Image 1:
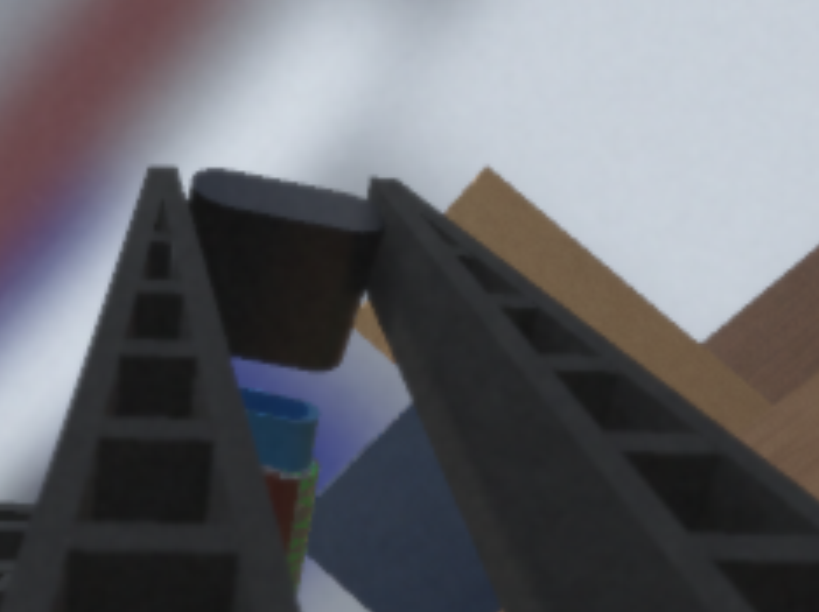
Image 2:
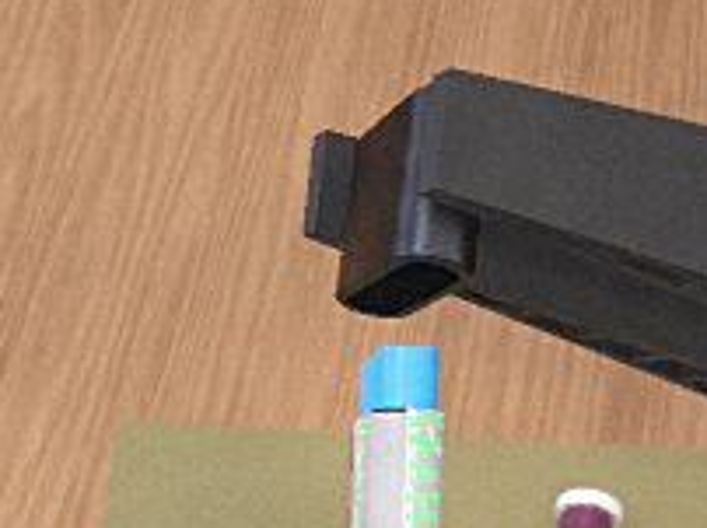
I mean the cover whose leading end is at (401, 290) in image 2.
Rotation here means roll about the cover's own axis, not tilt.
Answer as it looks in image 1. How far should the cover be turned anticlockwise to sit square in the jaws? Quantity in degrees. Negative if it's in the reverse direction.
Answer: 5

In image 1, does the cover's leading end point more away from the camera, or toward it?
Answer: Away

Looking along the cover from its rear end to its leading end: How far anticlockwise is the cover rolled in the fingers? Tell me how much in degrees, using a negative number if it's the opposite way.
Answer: -5
